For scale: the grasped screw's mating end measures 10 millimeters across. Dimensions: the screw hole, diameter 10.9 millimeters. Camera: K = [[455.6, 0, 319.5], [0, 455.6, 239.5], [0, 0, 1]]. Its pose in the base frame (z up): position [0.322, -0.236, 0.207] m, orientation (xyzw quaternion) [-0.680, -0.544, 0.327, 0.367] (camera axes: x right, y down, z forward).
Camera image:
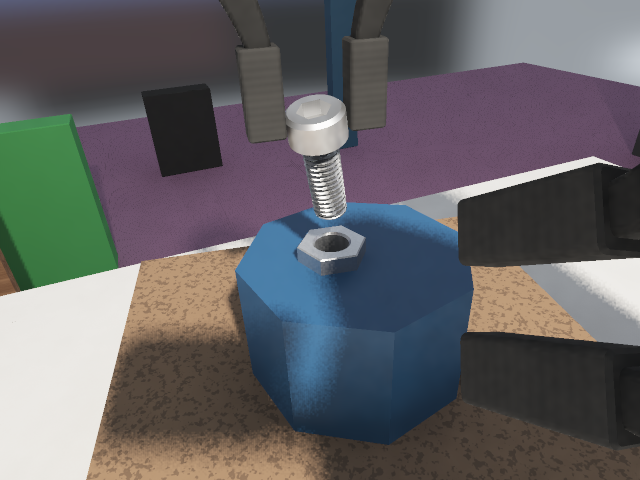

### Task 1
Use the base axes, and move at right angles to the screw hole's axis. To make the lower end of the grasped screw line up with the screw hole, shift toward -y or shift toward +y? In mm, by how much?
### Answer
+y, 1 mm
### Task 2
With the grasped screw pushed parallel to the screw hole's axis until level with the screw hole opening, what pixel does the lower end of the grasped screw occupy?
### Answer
(332, 246)
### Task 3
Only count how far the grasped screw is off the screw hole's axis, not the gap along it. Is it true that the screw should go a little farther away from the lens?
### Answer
Yes
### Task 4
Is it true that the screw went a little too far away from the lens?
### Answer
No
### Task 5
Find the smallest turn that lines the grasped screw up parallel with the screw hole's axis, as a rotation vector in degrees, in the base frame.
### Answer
[-8, -14, 0]
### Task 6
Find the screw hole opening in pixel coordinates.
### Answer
(331, 241)
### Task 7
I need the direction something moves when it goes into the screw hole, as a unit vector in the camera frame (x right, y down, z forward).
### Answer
[0.05, 0.86, 0.52]
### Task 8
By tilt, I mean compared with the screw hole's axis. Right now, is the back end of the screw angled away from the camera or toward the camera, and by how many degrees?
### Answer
Toward the camera, 15.5 degrees
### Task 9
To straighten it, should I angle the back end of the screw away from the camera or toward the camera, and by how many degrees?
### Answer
Away from the camera, 15.5 degrees
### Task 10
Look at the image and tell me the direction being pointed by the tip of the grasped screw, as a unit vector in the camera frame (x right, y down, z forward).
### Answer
[0.14, 0.68, 0.72]
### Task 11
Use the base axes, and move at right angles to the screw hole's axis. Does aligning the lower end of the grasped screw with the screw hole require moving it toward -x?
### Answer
yes
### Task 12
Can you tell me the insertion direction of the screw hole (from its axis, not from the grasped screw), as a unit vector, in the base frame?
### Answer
[0.00, 0.00, -1.00]
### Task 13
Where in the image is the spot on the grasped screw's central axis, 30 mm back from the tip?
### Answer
(315, 121)
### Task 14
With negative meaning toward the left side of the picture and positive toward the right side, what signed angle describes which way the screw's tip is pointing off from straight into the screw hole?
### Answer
+5.4°
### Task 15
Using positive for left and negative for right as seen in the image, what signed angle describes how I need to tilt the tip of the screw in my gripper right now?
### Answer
5.4°
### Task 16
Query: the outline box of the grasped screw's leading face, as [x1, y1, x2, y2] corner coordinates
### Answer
[314, 198, 346, 220]
